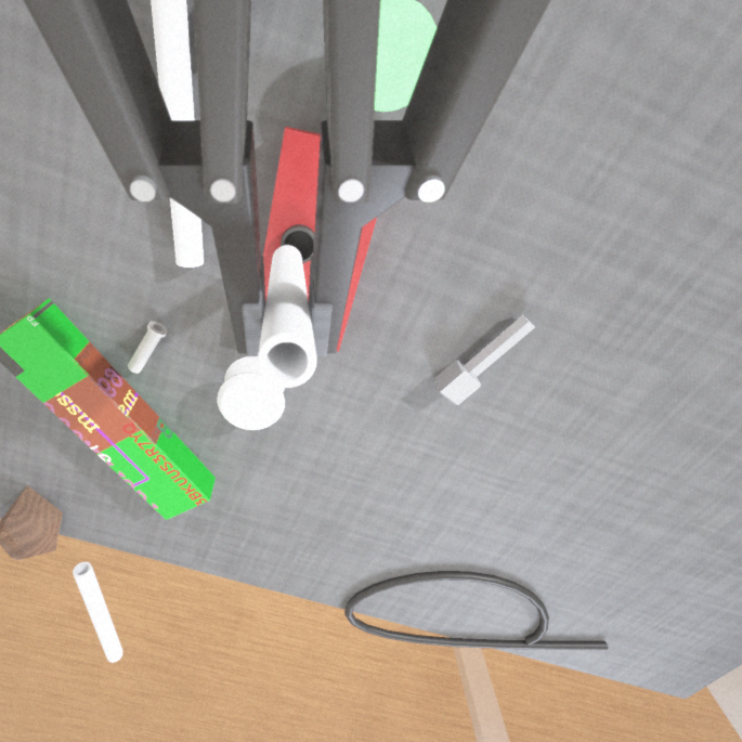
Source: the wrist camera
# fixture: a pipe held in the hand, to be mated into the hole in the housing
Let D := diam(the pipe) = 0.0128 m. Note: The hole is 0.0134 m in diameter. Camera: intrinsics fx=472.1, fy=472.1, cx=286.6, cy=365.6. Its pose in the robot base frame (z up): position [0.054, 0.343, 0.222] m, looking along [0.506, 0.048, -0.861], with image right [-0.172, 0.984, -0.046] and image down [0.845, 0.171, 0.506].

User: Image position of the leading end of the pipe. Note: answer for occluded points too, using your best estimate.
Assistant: (287, 260)
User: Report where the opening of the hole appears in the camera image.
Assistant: (298, 246)
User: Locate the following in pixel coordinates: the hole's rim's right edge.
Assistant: (314, 248)
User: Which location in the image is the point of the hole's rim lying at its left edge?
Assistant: (283, 244)
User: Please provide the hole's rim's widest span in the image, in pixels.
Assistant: 31
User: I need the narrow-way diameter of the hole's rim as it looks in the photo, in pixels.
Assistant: 30
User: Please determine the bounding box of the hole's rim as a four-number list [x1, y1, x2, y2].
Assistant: [283, 230, 314, 261]
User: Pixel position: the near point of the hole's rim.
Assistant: (300, 230)
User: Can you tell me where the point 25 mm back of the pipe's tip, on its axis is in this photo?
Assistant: (287, 272)
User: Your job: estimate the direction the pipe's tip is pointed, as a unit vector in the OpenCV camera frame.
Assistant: [0.00, -0.40, 0.92]
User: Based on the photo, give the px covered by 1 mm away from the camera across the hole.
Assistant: 2.3
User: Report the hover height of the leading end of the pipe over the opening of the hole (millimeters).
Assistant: 2.5
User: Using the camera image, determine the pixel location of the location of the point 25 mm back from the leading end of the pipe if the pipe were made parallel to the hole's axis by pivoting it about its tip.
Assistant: (284, 280)
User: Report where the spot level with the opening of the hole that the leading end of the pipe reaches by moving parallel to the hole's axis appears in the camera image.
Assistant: (287, 258)
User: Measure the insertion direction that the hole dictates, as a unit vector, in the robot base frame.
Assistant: [0.00, 0.00, -1.00]
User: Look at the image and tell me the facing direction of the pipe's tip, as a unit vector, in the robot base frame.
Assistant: [0.12, -0.02, -0.99]
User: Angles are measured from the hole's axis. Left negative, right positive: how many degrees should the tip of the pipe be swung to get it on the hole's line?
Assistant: 2°
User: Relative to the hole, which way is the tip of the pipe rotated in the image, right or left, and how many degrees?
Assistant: Left, 2 degrees
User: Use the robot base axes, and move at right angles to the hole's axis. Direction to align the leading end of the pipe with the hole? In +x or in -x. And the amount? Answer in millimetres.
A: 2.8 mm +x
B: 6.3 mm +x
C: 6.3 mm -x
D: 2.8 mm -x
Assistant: C
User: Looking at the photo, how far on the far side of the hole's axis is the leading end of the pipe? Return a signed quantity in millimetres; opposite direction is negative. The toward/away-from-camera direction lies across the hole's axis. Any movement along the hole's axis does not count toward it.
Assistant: 6.1
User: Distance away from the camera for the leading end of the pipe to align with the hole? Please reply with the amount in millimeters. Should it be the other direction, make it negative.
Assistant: -6.1
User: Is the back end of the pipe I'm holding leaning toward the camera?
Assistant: Yes.
